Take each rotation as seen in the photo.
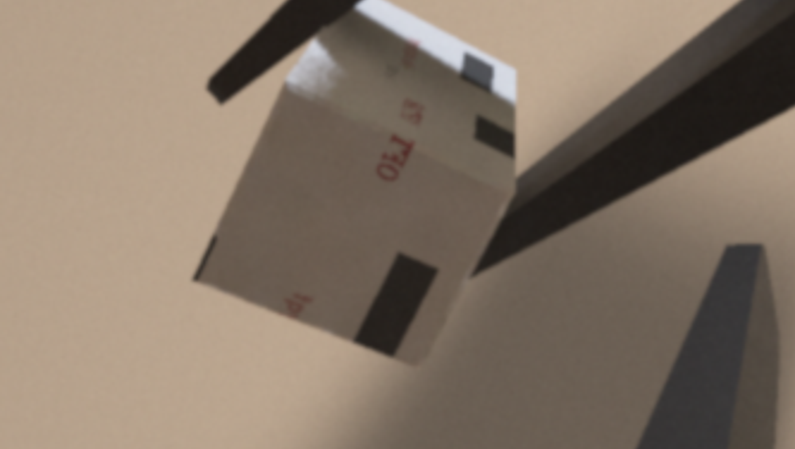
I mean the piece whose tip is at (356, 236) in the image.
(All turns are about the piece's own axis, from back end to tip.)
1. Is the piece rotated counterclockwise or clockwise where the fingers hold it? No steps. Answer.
Counterclockwise

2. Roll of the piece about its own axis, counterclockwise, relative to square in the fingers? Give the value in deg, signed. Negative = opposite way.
+24
